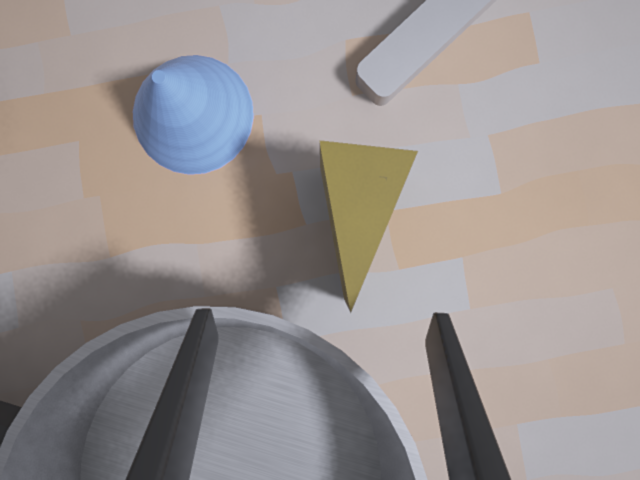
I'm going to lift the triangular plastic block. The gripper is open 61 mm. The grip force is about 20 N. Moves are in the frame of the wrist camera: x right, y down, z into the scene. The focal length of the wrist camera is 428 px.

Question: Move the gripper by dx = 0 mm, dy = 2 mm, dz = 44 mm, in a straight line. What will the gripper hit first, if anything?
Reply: The pan

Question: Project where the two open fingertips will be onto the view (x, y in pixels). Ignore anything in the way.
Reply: (243, 305) and (400, 307)

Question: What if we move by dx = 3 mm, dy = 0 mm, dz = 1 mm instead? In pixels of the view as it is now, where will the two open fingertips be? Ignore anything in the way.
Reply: (226, 322) and (439, 326)

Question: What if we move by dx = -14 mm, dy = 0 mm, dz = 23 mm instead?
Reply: (190, 309) and (370, 312)

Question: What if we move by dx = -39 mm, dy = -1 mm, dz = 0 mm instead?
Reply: (78, 319) and (291, 323)

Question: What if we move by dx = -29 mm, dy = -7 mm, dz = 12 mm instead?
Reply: (132, 294) and (327, 297)

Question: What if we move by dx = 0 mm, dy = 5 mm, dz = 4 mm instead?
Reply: (218, 335) and (425, 339)
